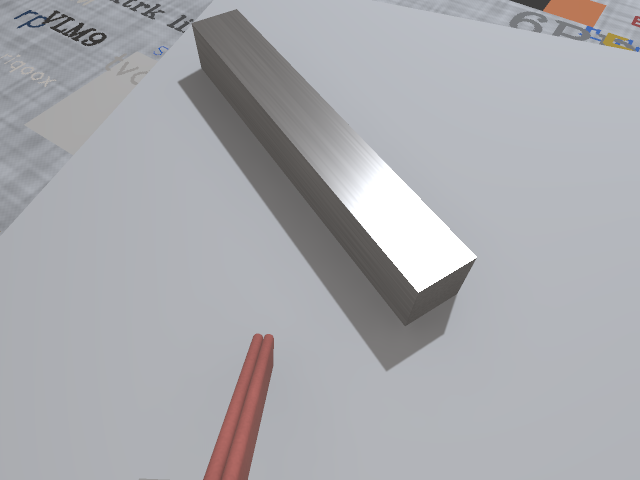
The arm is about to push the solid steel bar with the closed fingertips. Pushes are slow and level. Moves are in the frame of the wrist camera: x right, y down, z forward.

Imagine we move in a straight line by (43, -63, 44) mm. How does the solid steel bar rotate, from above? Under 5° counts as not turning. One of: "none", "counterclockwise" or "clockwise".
counterclockwise
